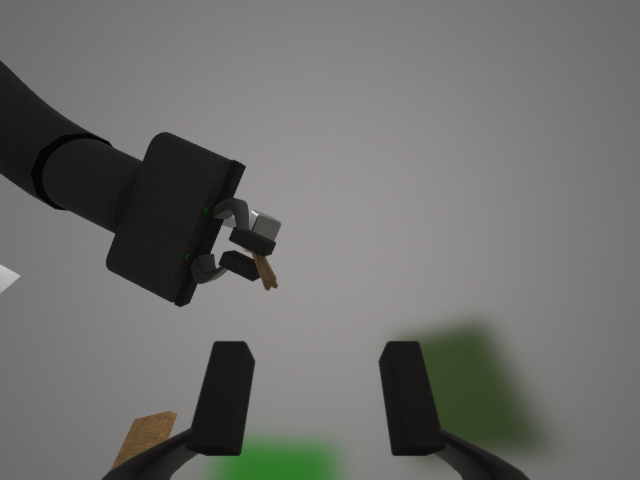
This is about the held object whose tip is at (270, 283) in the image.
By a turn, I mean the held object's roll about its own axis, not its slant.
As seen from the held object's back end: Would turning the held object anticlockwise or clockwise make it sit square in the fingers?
Clockwise
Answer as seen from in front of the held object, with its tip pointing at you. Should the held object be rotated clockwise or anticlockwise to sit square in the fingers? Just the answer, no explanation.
Anticlockwise
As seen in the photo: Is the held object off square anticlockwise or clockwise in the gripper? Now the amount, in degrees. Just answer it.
10 degrees clockwise
